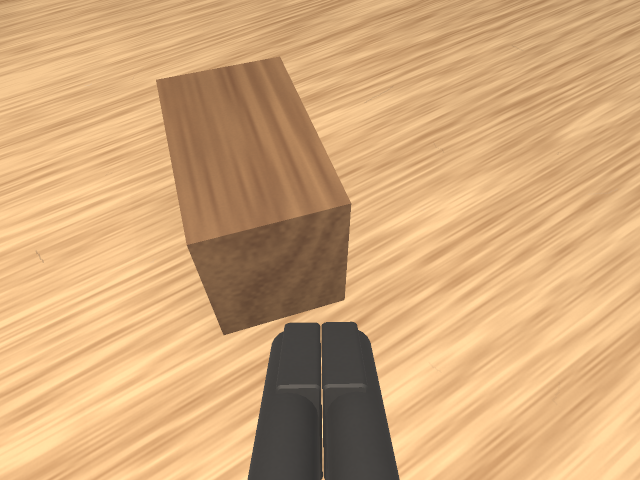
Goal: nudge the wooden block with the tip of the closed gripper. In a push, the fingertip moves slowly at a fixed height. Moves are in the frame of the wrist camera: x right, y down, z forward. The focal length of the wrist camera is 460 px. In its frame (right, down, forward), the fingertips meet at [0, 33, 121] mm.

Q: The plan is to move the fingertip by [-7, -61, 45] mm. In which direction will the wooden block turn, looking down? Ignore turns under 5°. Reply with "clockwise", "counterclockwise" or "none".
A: counterclockwise

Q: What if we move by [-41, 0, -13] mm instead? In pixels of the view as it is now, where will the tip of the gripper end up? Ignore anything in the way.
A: [145, 378]

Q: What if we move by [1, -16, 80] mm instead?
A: [324, 277]

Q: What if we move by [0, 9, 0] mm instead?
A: [321, 399]

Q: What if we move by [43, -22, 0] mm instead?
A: [485, 278]
